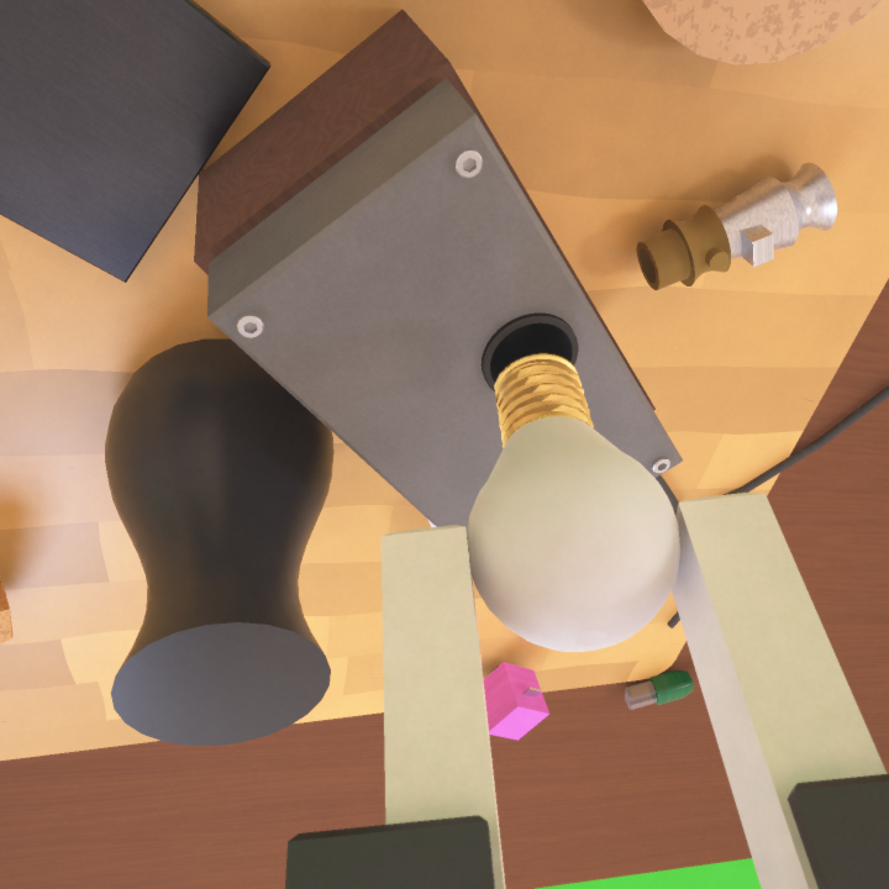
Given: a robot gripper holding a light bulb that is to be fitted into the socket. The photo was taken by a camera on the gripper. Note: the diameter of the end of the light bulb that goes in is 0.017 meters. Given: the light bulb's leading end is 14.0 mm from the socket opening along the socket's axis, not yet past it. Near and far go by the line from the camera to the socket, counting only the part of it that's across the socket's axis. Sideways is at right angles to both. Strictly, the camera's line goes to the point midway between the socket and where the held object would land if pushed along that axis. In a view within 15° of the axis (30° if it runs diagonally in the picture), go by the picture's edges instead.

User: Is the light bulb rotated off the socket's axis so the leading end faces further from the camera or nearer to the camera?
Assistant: nearer

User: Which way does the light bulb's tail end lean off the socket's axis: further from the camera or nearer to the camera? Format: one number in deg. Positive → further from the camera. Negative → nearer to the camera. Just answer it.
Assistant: 2.9

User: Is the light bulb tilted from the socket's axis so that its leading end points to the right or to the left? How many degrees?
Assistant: 11.4° right

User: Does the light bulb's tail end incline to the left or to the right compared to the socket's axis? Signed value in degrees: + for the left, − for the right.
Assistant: 11.4

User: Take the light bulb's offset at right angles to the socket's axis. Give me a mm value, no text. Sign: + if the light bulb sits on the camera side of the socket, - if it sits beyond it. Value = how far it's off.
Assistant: 6

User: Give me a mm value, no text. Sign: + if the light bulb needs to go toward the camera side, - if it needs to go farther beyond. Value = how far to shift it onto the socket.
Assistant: -6

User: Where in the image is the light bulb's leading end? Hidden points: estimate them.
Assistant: (536, 383)

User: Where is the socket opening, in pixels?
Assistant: (531, 360)

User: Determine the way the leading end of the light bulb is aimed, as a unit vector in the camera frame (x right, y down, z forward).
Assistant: [-0.07, -0.74, 0.66]

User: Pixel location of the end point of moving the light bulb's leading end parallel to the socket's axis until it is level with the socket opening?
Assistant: (515, 345)
